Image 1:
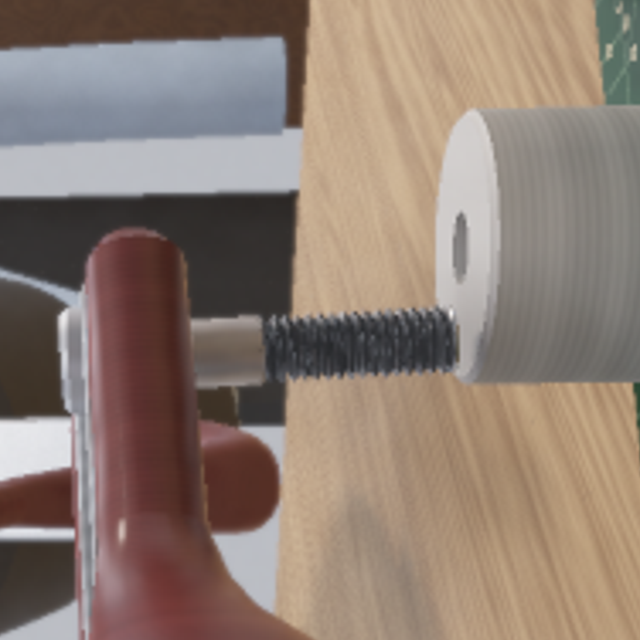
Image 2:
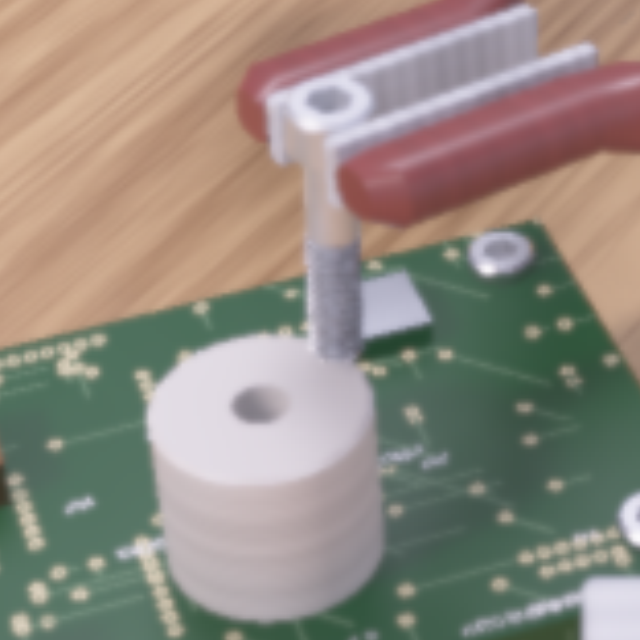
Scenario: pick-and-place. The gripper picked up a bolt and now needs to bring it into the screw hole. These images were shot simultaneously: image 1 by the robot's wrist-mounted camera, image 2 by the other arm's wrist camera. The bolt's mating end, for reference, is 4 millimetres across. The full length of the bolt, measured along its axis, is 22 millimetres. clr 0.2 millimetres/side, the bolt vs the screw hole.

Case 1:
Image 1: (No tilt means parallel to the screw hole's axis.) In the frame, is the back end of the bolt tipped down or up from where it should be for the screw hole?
down
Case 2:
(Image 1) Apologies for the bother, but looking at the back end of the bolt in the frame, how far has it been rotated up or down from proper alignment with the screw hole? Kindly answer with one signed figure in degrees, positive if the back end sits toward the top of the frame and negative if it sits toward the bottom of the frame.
-3°
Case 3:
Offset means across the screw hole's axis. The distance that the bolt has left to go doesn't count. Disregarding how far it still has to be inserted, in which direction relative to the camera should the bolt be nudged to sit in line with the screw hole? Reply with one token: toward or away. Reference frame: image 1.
away
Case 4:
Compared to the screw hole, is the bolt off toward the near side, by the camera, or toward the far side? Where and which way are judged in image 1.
Toward the near side, 4.6 mm.
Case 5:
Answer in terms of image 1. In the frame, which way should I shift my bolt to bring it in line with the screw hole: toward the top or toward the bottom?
top
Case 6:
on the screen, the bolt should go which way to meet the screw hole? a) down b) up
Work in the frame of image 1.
b
